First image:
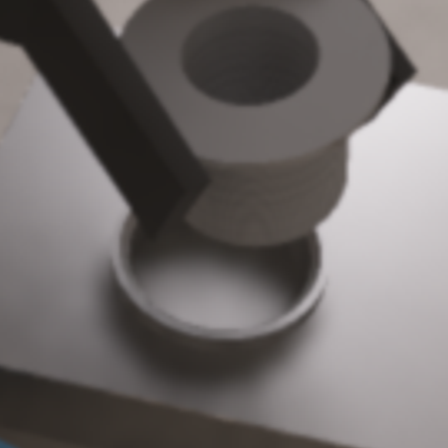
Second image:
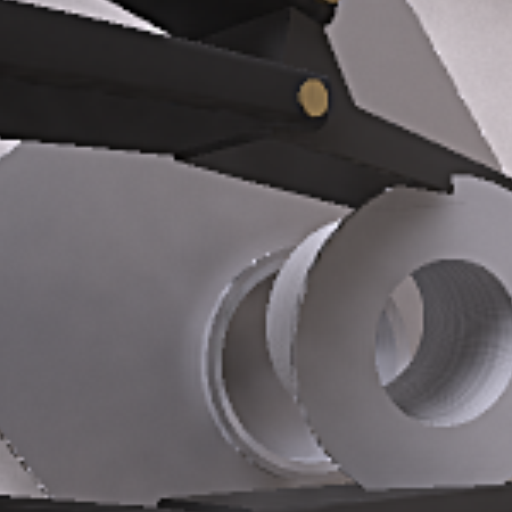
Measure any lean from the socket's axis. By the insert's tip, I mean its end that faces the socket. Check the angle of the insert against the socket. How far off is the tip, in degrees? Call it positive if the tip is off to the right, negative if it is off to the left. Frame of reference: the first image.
+7°
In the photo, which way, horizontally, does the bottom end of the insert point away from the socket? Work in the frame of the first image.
Right
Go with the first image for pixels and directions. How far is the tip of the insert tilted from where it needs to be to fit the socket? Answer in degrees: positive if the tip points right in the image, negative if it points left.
+7°
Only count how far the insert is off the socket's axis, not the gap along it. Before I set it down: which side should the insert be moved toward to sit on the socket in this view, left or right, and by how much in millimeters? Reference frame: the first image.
Left, 5 millimeters
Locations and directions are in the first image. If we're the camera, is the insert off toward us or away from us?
away from us
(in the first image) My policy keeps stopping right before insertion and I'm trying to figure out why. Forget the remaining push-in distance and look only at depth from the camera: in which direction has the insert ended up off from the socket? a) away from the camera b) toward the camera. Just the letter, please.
a
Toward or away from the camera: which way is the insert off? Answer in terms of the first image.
Away from the camera
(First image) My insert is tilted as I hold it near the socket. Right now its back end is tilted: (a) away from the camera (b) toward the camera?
b
